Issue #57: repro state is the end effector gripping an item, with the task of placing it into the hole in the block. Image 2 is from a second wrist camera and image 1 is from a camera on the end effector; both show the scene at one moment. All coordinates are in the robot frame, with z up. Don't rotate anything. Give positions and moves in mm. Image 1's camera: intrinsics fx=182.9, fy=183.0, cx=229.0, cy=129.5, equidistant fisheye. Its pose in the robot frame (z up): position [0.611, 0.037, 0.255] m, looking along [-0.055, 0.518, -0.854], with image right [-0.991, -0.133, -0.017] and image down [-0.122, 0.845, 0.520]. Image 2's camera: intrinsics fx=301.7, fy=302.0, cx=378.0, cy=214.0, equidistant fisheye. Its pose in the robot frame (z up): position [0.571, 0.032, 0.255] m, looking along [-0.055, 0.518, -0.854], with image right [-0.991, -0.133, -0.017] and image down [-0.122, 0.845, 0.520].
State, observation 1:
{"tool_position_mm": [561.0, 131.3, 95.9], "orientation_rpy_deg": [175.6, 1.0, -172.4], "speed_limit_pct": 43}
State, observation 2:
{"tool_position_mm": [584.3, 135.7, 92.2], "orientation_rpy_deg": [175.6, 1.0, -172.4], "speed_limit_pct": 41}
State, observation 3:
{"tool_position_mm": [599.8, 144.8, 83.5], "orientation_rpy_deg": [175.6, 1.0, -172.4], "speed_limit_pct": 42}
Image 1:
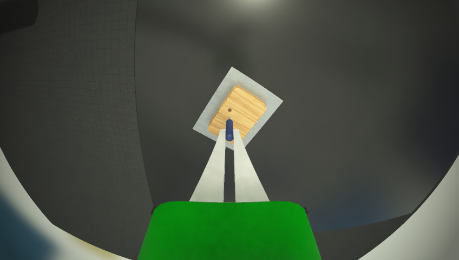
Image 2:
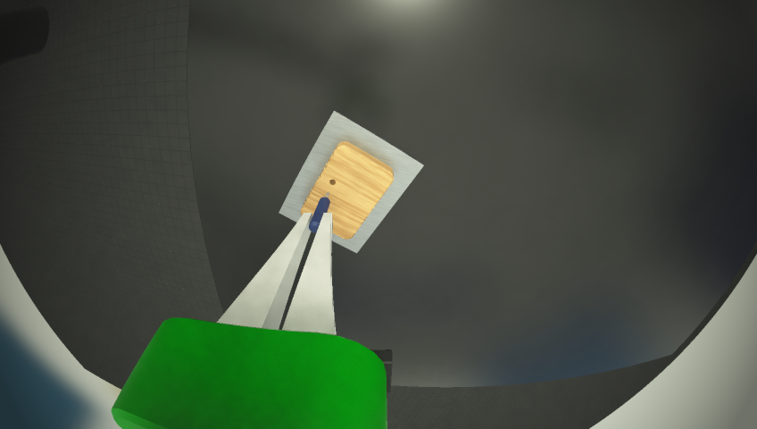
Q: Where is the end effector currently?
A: [599.8, 144.8, 83.5]
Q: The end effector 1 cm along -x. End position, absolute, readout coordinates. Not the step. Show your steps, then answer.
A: Now at [599.8, 144.8, 83.5]
Move by [-10.0, 0.0, 0.0]
x: 599.8 - 10.0 = 589.8
y: 144.8 + 0.0 = 144.8
z: 83.5 + 0.0 = 83.5
Answer: [589.8, 144.8, 83.5]
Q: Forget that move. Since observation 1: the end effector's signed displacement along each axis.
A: [38.8, 13.5, -12.4]
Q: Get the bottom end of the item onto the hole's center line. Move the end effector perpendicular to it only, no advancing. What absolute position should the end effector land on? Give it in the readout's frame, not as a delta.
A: [599.6, 146.4, 83.5]
